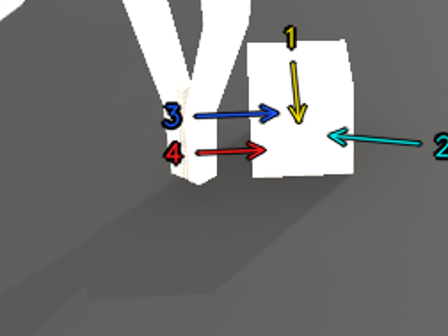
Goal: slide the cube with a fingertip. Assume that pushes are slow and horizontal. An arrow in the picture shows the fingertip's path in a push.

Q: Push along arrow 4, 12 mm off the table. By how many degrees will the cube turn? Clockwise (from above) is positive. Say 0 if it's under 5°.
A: -18
